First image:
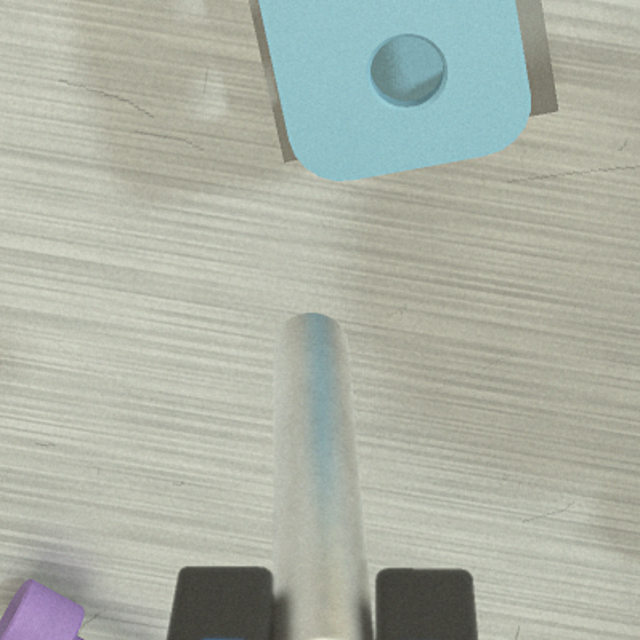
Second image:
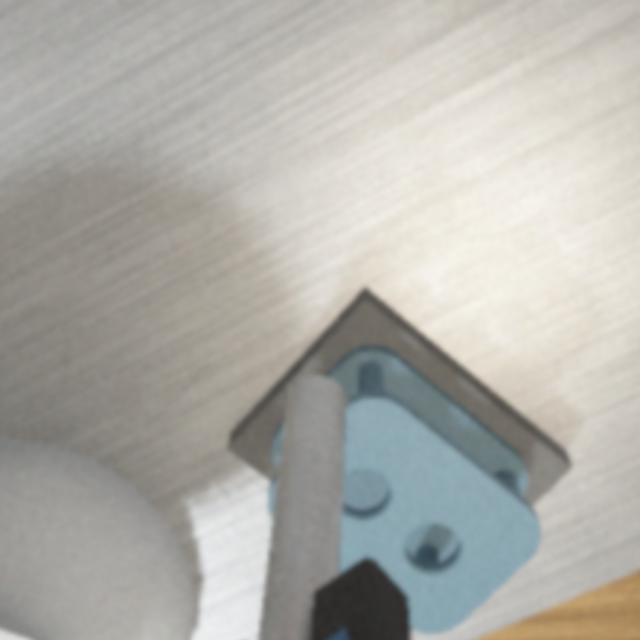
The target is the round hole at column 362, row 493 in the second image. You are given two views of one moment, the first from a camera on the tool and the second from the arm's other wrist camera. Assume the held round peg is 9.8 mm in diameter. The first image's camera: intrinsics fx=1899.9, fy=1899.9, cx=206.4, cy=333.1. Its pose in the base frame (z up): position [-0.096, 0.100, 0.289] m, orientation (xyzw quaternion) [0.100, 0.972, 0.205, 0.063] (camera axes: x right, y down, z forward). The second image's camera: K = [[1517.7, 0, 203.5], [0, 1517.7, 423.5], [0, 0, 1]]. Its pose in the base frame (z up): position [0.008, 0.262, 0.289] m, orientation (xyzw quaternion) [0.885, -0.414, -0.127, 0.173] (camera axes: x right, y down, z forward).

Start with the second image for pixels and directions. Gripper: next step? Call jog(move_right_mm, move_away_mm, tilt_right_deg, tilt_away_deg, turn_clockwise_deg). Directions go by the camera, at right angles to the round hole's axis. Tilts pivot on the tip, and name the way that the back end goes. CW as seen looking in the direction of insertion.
jog(7.8, 30.5, 1, -3, 0)
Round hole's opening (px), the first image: [406, 73]
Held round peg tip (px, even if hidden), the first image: [310, 344]
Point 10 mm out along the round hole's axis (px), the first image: [408, 95]
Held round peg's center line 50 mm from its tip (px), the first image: [318, 528]
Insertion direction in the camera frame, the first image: [0.08, -0.41, 0.91]
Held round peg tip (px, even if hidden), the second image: [317, 399]
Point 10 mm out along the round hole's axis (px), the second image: [363, 518]
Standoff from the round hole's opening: 26.4 mm
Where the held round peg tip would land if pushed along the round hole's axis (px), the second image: [319, 341]
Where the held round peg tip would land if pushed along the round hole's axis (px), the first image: [316, 267]
